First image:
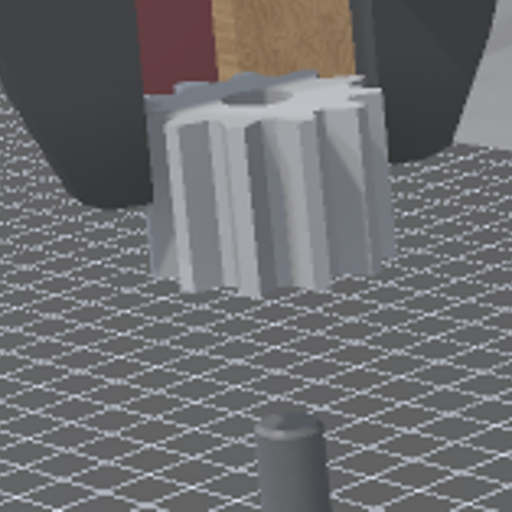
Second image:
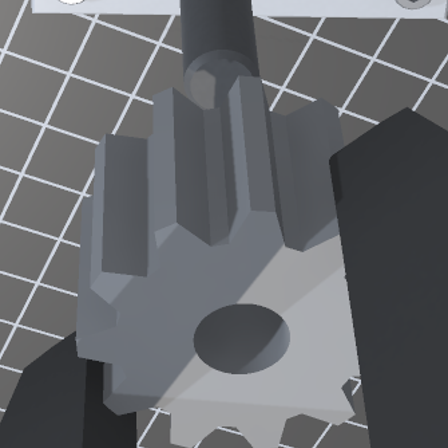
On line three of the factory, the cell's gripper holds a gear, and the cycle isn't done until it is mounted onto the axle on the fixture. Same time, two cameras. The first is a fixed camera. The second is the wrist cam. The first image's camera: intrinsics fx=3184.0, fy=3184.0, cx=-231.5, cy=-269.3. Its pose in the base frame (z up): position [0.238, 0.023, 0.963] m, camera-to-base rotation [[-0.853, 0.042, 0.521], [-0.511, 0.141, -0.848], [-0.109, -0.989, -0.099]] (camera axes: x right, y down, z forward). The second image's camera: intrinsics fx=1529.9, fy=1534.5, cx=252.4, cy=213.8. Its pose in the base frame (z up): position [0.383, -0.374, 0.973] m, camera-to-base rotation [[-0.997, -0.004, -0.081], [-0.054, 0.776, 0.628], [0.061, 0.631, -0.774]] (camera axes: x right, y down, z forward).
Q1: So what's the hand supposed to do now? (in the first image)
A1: It's lined up and straight, so slide it straight on.
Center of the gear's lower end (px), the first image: (273, 260)
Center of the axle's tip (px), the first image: (288, 421)
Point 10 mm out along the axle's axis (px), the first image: (279, 332)
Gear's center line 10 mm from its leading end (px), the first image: (264, 170)
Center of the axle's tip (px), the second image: (222, 85)
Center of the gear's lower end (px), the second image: (231, 199)
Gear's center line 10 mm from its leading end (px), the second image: (236, 273)
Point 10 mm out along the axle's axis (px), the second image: (227, 146)
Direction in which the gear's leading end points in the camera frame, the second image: [-0.06, -0.63, 0.78]
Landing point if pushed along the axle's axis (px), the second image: (222, 85)
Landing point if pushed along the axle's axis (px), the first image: (288, 421)
